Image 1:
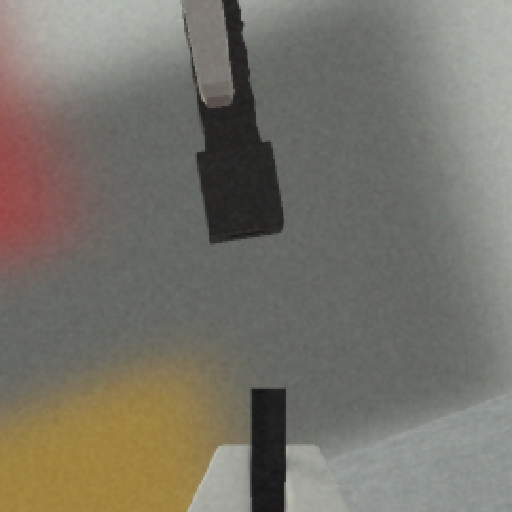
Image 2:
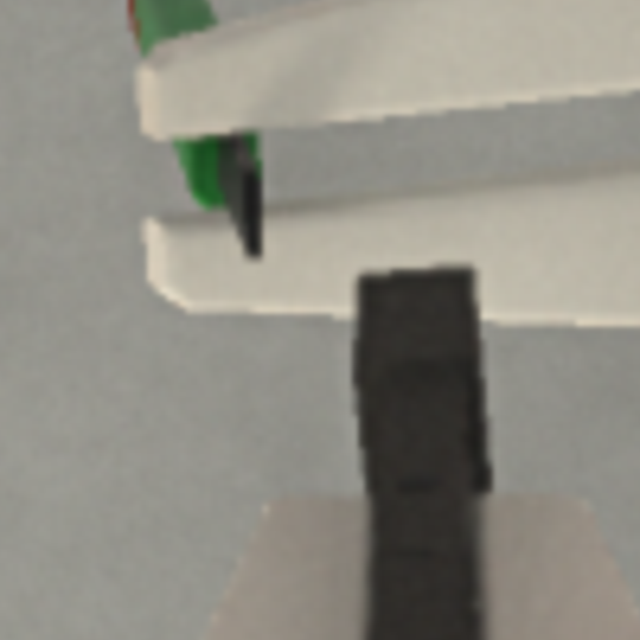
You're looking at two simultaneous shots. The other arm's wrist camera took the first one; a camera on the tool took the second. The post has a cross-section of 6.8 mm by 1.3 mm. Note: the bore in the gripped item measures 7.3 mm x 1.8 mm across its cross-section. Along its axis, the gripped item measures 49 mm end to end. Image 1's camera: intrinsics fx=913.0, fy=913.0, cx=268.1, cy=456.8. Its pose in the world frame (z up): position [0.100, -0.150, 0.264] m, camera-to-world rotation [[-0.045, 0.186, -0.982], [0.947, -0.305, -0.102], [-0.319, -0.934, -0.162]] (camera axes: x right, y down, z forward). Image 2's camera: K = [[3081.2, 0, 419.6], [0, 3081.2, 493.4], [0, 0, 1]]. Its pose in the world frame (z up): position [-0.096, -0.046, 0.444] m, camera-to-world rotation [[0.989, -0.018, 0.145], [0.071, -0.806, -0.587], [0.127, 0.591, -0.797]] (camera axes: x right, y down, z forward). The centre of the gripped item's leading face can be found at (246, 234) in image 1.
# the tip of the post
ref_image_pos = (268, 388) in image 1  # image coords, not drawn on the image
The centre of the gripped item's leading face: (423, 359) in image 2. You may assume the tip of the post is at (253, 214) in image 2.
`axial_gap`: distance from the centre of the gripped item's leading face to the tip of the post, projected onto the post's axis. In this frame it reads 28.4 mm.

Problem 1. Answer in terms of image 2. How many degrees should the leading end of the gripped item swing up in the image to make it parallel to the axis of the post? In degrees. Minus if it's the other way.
-9

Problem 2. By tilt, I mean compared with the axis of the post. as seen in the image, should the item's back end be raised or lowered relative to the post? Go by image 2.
it should be raised.

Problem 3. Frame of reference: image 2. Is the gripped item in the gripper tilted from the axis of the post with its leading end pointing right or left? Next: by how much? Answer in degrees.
8° right

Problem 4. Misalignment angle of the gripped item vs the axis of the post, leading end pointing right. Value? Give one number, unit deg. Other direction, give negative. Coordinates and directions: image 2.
8

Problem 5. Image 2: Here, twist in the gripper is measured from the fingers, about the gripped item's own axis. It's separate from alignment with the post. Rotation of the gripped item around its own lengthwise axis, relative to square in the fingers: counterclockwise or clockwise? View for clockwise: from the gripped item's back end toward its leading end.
counterclockwise

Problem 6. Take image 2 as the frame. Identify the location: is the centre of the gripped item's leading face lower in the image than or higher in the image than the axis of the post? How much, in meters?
0.0038 m lower

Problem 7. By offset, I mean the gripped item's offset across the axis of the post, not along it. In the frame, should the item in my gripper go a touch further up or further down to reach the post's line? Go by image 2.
up

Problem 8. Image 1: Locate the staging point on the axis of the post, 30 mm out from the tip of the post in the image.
(268, 228)

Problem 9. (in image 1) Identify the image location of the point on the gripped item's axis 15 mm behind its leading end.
(232, 149)

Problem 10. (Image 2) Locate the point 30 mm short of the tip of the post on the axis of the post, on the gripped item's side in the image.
(295, 314)

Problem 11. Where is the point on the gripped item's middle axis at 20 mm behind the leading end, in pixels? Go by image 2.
(424, 497)

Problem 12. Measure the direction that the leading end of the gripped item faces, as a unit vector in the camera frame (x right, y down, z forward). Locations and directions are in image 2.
[0.00, -0.46, 0.89]

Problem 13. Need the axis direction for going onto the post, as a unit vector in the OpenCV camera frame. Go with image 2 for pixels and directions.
[-0.14, -0.30, 0.94]

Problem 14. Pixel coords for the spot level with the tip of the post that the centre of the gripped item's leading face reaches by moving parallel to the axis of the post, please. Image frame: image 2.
(369, 259)

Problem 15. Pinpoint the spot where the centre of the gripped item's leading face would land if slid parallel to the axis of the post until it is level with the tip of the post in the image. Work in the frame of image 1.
(247, 393)
